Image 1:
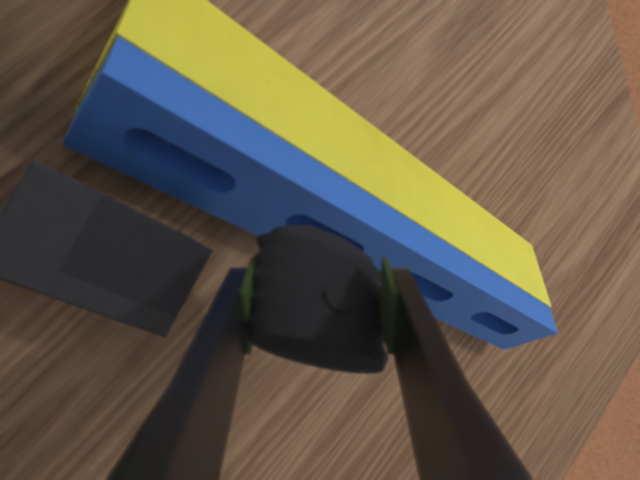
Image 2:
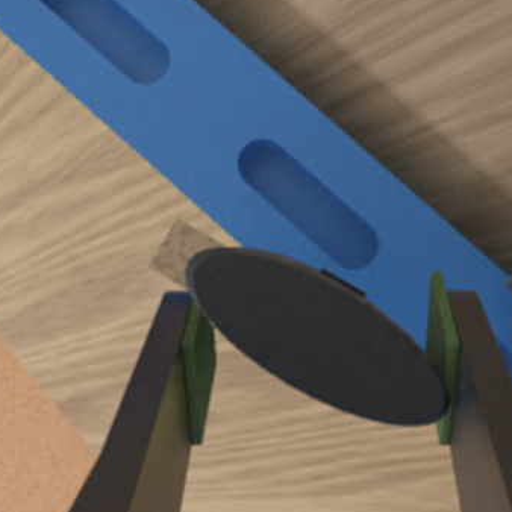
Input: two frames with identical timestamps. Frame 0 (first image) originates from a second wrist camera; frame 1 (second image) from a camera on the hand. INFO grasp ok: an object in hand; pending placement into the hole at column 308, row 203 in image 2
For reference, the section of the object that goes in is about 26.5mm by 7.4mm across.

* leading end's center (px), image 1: (323, 235)
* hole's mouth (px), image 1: (326, 236)
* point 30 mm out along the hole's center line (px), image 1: (327, 338)
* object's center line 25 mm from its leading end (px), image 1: (320, 333)
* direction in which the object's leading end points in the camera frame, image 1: [0.03, -0.80, 0.60]
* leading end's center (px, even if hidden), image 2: (313, 315)
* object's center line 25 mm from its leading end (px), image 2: (317, 334)
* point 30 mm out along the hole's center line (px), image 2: (304, 180)
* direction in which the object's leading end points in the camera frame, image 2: [-0.03, 0.03, 1.00]
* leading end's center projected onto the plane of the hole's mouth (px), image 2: (314, 312)
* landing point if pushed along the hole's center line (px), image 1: (323, 198)
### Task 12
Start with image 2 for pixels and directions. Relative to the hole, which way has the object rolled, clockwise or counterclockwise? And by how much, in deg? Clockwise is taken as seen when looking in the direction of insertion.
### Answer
counterclockwise, 11°
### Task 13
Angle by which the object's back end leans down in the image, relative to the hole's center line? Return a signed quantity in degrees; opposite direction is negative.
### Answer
3
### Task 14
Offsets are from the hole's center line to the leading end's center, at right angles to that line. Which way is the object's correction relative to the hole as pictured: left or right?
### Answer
Left
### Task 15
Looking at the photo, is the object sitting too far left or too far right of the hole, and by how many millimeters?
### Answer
Too far right, 1.0 mm
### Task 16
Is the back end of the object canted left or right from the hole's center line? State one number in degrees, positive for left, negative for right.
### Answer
-1
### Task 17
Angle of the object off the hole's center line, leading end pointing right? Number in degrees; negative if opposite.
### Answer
-1
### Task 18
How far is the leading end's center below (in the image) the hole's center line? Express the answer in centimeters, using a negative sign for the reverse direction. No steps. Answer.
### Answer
1.68
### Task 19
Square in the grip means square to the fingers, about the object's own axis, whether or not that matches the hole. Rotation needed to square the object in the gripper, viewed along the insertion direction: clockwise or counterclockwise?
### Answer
Counterclockwise
